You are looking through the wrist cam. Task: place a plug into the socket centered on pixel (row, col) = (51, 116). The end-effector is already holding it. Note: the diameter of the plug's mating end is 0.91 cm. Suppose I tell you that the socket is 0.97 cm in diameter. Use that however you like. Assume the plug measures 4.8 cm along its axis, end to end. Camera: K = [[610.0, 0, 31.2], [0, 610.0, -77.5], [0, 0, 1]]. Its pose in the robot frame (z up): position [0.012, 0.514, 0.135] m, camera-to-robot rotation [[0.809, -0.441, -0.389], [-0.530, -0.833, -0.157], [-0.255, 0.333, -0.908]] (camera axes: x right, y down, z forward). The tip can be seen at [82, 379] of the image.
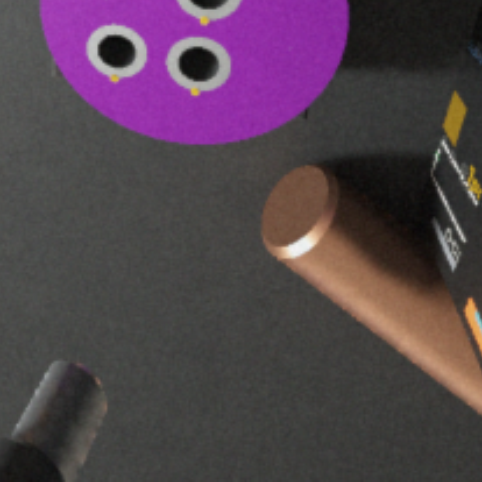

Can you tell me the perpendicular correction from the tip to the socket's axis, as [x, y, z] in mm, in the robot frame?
[0.7, 10.0, 0.0]
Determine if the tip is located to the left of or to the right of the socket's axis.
Right
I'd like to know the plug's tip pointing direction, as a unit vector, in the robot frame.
[0.24, -0.16, -0.96]
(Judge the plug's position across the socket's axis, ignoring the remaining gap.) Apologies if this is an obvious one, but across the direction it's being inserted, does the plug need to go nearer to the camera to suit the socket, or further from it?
nearer
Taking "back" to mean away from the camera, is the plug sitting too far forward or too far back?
too far back
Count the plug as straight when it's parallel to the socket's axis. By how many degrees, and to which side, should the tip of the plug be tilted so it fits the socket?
17° to the left
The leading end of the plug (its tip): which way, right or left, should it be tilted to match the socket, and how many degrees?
Left, 17°
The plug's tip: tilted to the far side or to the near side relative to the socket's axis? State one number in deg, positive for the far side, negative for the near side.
-2
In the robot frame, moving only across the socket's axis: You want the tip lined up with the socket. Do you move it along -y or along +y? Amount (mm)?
+y, 10.0 mm
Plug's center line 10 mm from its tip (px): [46, 449]
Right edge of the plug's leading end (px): [102, 394]
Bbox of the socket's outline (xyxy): [97, 34, 136, 68]
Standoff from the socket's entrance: 72.8 mm
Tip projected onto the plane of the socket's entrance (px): [134, 84]
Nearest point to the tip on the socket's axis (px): [49, 327]
